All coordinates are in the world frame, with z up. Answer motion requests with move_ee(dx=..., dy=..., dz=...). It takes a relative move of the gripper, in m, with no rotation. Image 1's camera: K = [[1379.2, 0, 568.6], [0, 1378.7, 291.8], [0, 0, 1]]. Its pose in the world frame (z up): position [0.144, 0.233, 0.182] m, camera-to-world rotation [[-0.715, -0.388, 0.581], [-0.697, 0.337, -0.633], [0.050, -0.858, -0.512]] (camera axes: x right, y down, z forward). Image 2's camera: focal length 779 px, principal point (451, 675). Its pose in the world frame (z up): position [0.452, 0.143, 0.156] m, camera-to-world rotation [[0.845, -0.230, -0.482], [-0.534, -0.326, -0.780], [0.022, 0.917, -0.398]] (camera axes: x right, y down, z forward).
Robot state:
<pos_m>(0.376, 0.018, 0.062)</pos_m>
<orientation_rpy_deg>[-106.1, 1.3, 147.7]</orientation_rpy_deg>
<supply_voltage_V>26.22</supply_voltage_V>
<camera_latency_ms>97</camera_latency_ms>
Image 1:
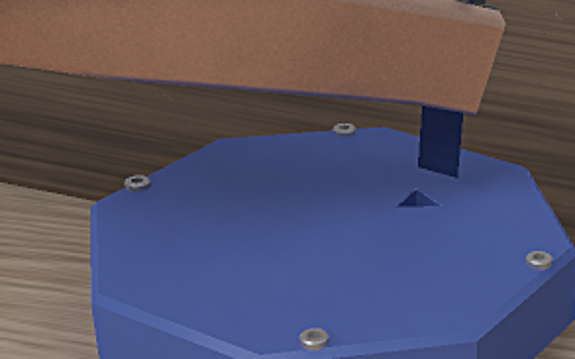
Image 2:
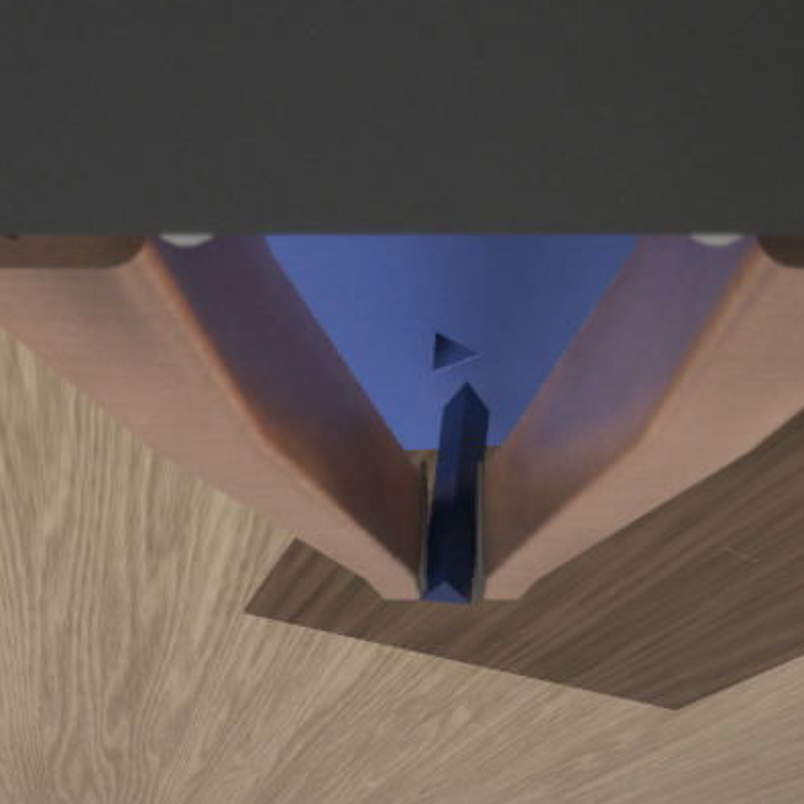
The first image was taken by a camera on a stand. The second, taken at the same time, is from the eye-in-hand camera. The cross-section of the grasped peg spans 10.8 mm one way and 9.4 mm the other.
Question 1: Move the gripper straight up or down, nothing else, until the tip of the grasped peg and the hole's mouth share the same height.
move_ee(dx=0.000, dy=0.000, dz=-0.007)
